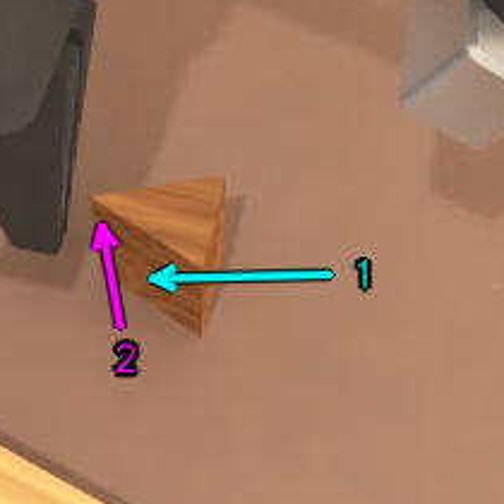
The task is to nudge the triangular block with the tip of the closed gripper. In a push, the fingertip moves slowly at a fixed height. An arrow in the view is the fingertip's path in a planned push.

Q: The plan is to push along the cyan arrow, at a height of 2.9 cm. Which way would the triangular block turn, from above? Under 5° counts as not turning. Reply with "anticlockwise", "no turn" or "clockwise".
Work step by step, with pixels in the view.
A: The push goes from (329, 274) to (153, 278).
In the view, it goes mostly left.
The center of mass is at (174, 250). Projected to the push's height, it's at (173, 232).
The push's line passes below the center of mass.
Pushing left, below the center of mass, turns it clockwise.
Answer: clockwise
